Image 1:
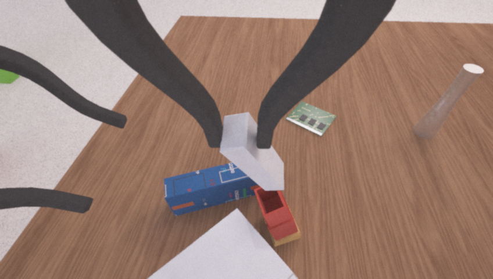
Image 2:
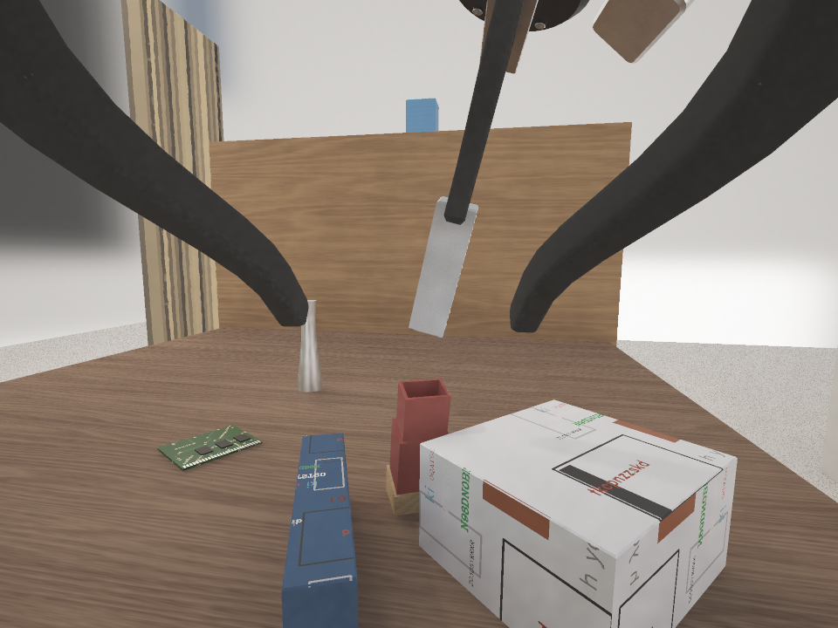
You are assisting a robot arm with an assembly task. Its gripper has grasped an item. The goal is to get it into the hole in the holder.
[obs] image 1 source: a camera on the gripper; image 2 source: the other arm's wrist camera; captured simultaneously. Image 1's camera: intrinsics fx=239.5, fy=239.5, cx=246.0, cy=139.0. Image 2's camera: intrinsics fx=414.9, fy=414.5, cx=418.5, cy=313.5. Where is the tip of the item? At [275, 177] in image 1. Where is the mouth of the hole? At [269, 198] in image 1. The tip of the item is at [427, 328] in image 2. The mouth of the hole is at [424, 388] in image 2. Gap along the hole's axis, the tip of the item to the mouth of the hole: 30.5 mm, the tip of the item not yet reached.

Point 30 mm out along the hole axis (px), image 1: [261, 180]
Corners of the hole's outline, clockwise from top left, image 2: [402, 382], [439, 379], [447, 394], [408, 397]
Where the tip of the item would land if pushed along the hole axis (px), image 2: [423, 379]

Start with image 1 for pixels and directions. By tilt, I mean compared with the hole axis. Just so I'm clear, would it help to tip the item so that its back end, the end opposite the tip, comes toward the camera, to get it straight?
No

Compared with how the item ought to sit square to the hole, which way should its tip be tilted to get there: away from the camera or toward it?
Toward it
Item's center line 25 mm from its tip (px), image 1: [263, 164]
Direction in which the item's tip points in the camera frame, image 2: [-0.20, 0.86, 0.47]
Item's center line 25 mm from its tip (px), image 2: [437, 286]

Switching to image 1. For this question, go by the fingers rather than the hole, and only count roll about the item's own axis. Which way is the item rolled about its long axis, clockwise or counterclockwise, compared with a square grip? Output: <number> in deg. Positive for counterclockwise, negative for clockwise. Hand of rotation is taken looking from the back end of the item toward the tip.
-2

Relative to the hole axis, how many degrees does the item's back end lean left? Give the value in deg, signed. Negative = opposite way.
9

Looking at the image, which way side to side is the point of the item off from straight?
Right
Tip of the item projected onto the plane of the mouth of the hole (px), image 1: [281, 195]

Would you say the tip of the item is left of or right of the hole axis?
Right

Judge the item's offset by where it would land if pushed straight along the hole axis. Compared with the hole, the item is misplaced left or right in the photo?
Right
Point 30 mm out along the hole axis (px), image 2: [428, 337]
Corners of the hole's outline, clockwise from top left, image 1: [256, 190], [273, 183], [283, 206], [265, 214]
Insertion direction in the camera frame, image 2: [-0.07, 0.93, 0.36]

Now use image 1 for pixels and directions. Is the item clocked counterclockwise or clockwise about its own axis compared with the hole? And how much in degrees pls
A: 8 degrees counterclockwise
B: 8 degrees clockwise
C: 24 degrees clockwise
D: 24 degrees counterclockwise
C

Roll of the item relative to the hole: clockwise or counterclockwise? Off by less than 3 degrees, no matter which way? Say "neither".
Clockwise

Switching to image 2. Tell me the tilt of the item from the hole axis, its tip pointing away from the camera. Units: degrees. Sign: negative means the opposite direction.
7

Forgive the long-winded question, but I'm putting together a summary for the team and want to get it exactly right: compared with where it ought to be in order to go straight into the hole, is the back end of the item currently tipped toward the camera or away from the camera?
Toward
